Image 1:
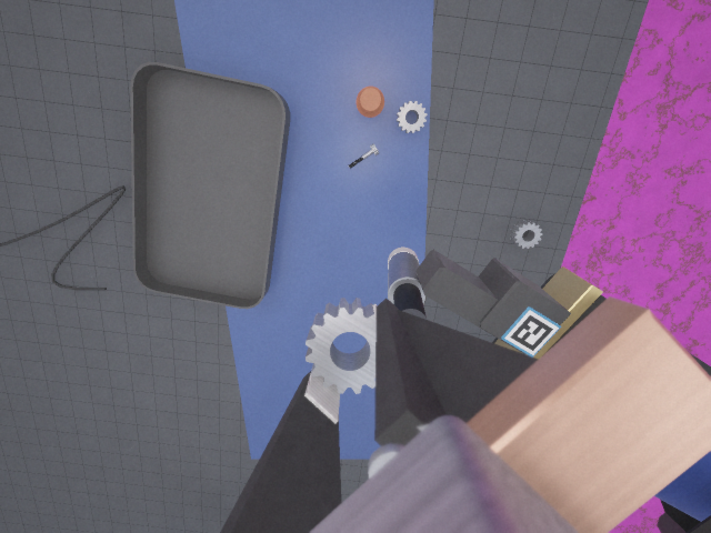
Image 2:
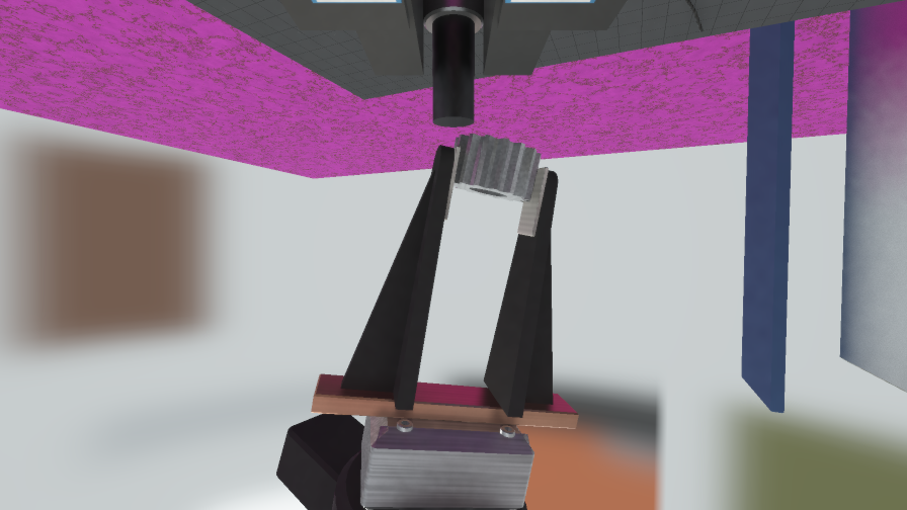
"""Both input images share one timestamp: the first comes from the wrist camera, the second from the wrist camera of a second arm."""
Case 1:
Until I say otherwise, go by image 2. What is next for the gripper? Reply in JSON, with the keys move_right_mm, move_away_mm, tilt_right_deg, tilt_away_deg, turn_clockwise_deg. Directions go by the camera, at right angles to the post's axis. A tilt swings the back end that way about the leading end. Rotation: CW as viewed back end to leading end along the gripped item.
{"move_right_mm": -14.0, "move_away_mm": -17.7, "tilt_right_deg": 13, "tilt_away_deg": 1, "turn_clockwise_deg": 0}
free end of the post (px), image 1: (410, 323)
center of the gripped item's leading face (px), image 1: (349, 336)
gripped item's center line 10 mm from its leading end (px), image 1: (349, 345)
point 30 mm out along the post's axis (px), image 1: (416, 371)
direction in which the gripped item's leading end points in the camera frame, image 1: [-0.03, -0.12, 0.99]
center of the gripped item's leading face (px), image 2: (498, 147)
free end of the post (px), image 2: (453, 122)
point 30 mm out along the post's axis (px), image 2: (453, 225)
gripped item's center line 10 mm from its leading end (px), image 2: (491, 176)
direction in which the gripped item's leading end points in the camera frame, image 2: [0.22, -0.97, -0.07]
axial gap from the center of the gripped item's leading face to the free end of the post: 4 mm
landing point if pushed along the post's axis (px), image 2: (498, 135)
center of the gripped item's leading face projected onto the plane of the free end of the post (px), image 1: (350, 330)
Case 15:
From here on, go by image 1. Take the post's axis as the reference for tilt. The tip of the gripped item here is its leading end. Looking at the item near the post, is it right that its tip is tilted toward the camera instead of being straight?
No
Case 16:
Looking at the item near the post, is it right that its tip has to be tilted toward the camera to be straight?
Yes
